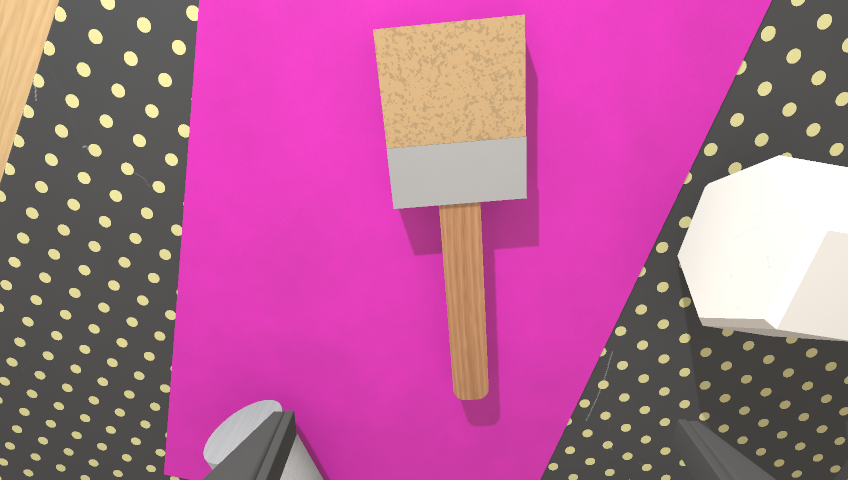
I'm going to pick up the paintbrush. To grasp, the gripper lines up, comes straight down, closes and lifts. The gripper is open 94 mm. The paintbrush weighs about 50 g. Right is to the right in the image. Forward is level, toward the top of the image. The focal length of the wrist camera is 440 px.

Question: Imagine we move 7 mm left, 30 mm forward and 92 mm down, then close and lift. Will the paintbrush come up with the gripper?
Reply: No
